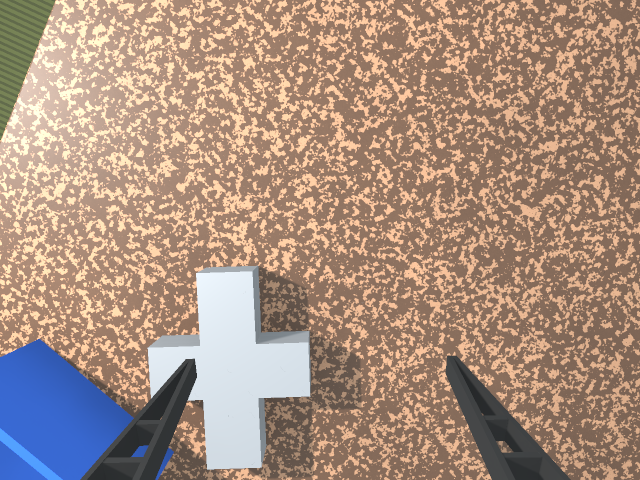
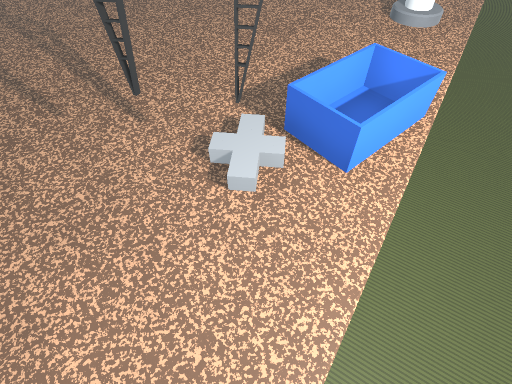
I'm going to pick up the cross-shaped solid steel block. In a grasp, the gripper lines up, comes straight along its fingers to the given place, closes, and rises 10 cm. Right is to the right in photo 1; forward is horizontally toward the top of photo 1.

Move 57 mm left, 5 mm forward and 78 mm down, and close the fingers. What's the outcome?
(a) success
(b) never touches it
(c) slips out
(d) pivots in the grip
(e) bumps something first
d

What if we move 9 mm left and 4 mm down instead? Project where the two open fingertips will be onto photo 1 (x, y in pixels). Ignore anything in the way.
(173, 363) and (416, 360)

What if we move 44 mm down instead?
(224, 330) and (416, 327)

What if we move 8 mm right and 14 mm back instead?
(221, 407) and (469, 404)

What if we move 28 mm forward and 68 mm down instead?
(234, 258) and (406, 256)

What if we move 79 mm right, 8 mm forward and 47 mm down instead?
(406, 308) and (595, 306)

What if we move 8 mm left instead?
(172, 367) and (423, 364)
